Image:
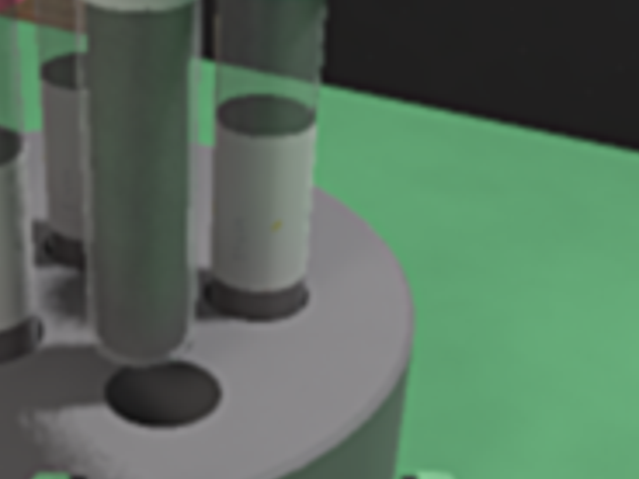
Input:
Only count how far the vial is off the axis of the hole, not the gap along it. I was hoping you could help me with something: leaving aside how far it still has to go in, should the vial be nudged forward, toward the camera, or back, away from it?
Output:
forward
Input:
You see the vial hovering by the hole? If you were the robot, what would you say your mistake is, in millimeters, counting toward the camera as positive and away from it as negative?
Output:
-6.3 mm
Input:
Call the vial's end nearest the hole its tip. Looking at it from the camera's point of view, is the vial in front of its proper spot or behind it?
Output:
behind
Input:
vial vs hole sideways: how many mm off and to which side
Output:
3.3 mm, left
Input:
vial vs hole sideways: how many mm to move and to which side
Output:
3.3 mm, right
